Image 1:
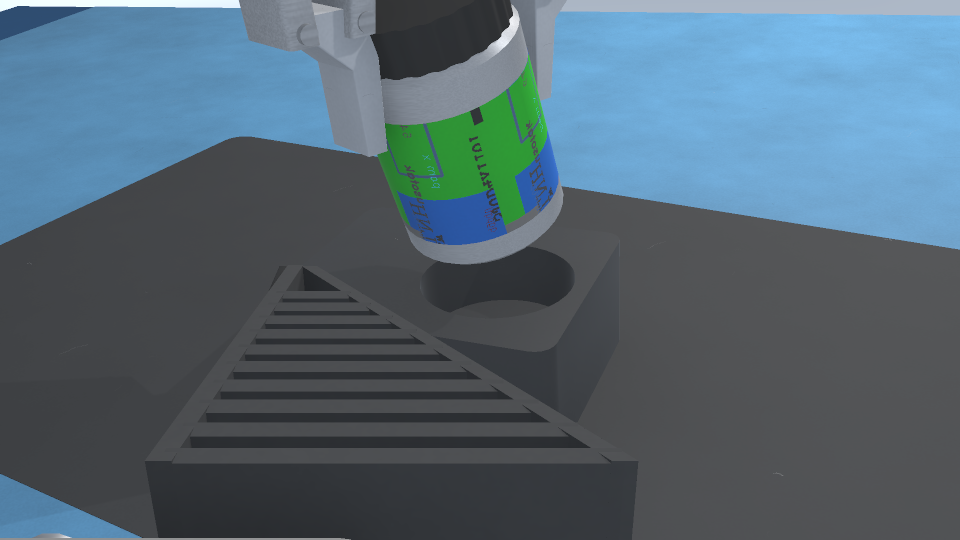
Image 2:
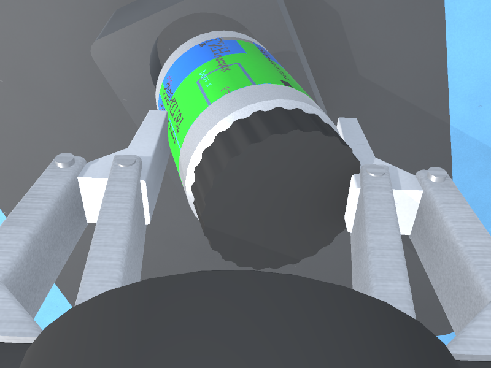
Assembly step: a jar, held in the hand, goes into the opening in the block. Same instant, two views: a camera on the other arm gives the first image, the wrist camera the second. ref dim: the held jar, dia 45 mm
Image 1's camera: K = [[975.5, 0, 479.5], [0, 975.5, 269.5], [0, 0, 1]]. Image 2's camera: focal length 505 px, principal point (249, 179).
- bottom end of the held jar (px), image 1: (486, 215)
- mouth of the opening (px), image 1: (497, 278)
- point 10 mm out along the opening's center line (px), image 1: (495, 248)
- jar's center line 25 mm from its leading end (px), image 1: (463, 143)
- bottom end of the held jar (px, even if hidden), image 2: (217, 91)
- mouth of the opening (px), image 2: (208, 70)
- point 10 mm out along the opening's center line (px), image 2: (206, 81)
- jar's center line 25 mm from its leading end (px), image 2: (236, 122)
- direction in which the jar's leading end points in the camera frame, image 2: [-0.29, -0.55, 0.79]
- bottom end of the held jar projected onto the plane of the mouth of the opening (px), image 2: (220, 64)
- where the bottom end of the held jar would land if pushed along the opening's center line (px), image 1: (491, 288)

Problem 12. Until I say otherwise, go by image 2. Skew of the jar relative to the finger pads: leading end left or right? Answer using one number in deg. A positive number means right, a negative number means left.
-18

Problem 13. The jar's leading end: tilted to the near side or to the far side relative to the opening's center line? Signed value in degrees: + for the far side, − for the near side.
4

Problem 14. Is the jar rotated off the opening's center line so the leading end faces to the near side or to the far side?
far side

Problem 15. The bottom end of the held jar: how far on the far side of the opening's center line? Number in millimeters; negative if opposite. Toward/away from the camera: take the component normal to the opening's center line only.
-3.4

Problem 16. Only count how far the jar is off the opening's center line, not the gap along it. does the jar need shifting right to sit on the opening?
no

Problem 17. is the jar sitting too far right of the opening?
yes

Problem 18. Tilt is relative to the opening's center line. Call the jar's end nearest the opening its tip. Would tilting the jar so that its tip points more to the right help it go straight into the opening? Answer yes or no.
yes

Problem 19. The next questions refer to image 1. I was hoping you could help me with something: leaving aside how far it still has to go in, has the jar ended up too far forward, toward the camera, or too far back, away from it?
forward

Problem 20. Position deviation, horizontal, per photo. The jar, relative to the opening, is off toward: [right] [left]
Left

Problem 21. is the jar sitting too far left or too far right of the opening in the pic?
too far left

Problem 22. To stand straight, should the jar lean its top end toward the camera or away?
away
